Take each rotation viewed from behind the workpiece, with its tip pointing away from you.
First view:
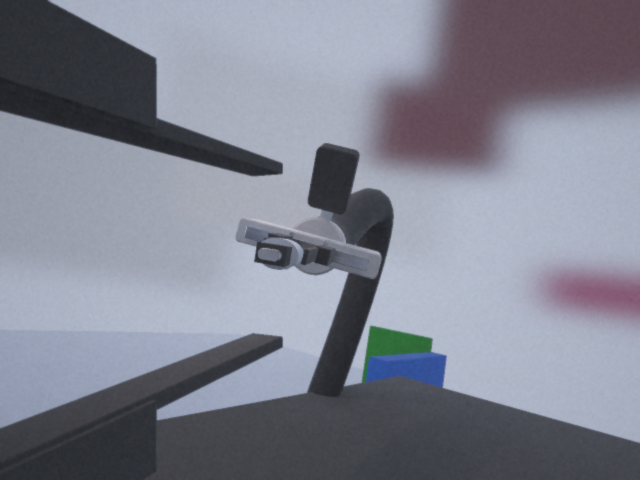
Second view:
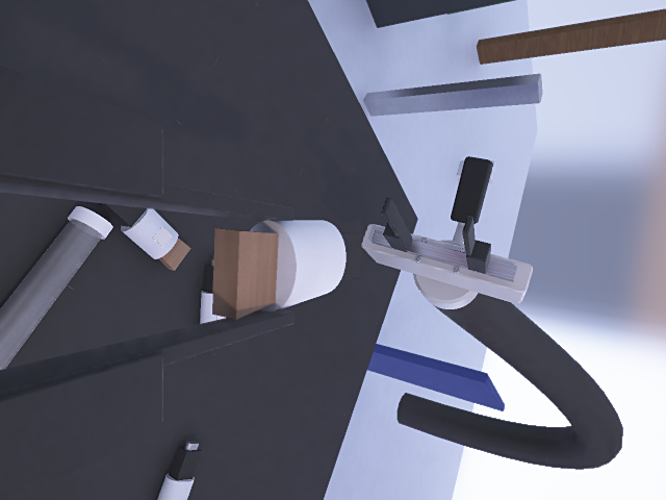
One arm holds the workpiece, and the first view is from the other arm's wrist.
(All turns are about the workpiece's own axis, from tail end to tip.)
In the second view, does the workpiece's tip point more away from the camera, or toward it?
away
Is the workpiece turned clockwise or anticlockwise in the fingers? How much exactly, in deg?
clockwise, 6 degrees
